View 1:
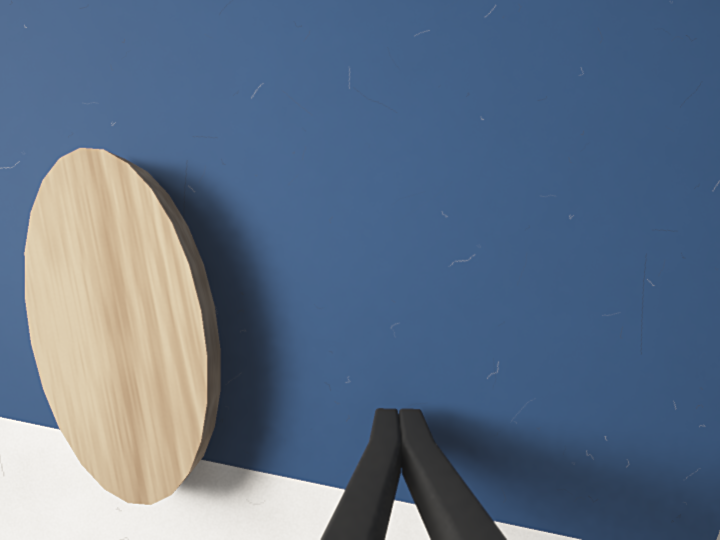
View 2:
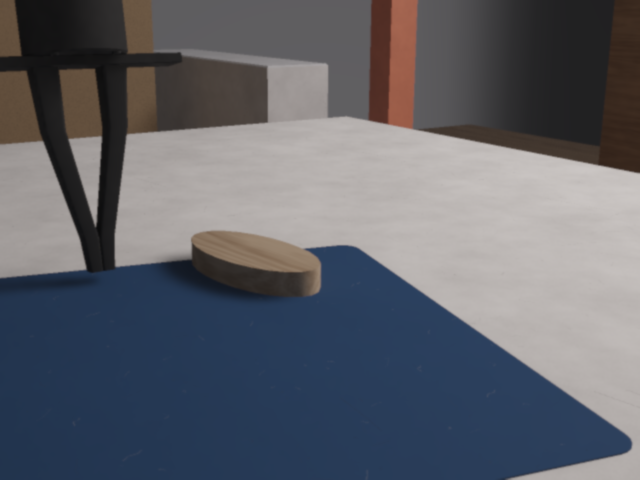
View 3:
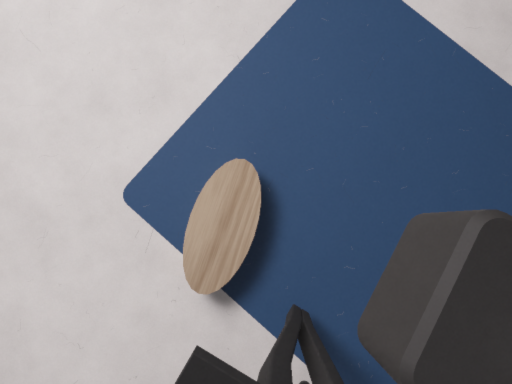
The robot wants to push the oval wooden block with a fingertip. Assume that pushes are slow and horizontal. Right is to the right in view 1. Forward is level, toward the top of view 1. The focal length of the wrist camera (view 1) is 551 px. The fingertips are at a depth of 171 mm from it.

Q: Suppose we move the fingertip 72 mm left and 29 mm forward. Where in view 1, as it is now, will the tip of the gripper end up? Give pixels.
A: [167, 331]

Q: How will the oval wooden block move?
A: It slides along with almost no turn.
